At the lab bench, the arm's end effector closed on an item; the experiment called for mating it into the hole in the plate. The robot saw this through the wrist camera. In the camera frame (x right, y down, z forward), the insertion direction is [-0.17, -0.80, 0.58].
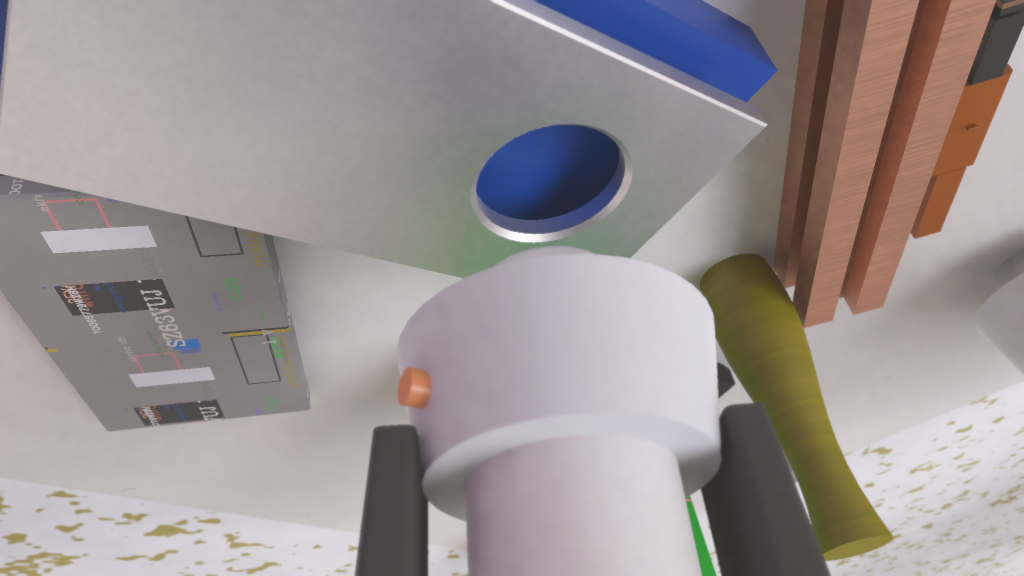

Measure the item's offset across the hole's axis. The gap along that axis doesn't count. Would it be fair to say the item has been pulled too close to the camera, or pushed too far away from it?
pushed
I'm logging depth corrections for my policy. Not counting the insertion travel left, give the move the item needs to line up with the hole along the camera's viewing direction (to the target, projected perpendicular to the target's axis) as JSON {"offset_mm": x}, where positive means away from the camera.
{"offset_mm": -2.2}
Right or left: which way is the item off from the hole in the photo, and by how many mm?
Left, 5.0 mm
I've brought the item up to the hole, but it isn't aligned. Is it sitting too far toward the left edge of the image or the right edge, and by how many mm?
The left edge, 5.0 mm
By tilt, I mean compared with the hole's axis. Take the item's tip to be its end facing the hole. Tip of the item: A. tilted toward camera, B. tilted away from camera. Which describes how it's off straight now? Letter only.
B
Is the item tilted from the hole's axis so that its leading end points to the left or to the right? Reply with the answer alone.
Right
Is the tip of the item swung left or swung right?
It's swung right.
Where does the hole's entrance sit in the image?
(552, 188)
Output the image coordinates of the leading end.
(547, 290)
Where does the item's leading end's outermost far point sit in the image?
(558, 326)
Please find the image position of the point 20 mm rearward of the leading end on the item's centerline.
(562, 407)
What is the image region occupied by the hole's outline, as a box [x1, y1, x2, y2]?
[477, 128, 626, 238]
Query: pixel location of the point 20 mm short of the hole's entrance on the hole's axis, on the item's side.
(580, 284)
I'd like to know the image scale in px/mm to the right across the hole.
6.1
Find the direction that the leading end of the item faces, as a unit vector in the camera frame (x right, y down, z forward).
[-0.07, -0.80, 0.59]
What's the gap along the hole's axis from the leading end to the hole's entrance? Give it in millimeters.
17.9 mm
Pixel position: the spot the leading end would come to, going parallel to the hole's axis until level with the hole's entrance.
(525, 205)
